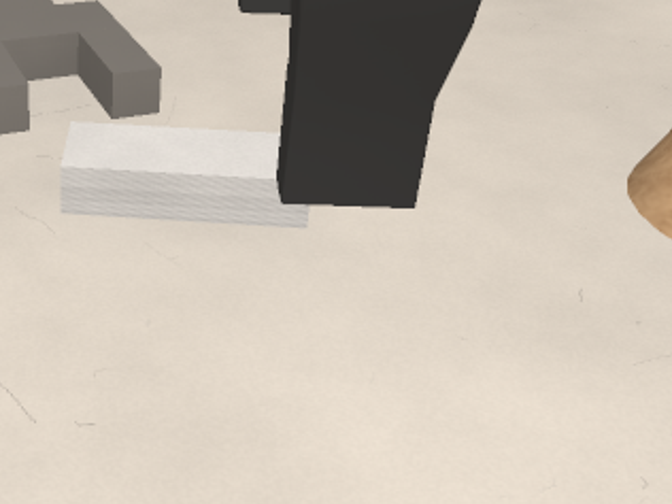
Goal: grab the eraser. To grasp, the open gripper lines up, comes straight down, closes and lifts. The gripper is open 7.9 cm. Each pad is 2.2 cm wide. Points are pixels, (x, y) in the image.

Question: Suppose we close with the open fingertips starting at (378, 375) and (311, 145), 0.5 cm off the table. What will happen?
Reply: A finger catches its edge, and pushes it aside.
